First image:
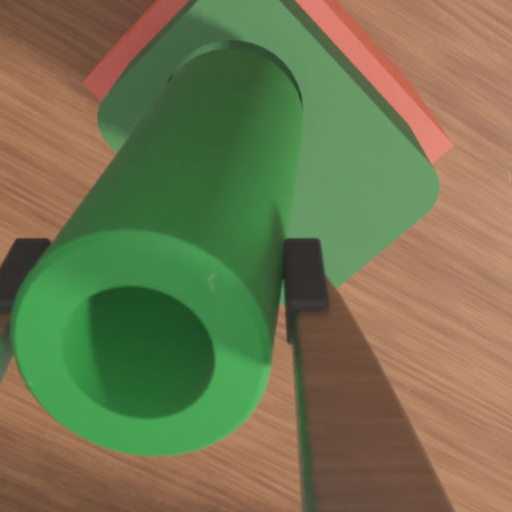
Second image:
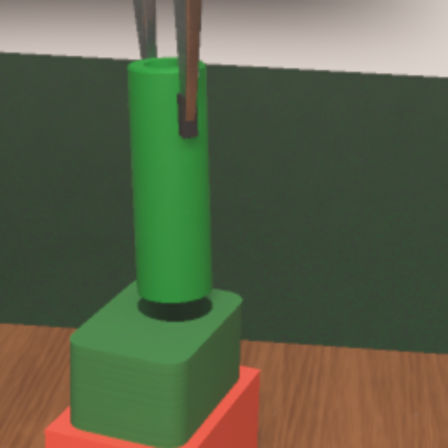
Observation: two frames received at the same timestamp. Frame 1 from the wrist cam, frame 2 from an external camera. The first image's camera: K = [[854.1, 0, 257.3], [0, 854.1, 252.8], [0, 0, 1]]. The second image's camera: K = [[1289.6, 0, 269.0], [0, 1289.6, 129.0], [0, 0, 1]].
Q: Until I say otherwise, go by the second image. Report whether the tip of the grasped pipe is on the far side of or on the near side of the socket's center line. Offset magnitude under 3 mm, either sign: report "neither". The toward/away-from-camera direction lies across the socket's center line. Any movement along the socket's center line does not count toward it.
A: neither
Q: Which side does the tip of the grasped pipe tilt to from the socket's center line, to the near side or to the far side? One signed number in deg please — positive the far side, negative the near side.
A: -4
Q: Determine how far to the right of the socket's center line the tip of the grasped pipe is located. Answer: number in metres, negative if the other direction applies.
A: -0.0002
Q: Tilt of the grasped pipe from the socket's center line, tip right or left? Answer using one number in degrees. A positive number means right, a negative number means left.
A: 3
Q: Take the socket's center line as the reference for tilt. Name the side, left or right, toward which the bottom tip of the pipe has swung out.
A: right
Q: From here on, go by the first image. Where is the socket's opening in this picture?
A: x=232, y=111
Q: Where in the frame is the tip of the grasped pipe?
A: x=231, y=120
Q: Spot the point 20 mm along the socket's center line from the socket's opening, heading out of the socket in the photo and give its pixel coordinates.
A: x=229, y=132
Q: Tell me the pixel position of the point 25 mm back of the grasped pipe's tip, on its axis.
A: x=219, y=151
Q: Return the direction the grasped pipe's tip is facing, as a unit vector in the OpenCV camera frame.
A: [0.09, -0.43, 0.90]
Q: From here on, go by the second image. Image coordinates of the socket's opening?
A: x=175, y=305
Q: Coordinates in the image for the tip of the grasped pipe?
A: x=174, y=289
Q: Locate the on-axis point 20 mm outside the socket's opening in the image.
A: x=175, y=268
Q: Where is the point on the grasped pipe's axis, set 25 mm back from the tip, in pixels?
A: x=173, y=240
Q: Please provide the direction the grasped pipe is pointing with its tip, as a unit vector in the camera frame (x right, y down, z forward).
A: [0.02, 0.97, 0.23]
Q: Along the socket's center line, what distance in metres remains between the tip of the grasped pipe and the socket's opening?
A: 0.0089 m
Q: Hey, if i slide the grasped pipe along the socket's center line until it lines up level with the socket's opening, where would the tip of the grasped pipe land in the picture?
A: x=174, y=305
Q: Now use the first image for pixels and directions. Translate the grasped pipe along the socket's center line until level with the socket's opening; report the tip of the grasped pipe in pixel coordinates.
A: x=232, y=111
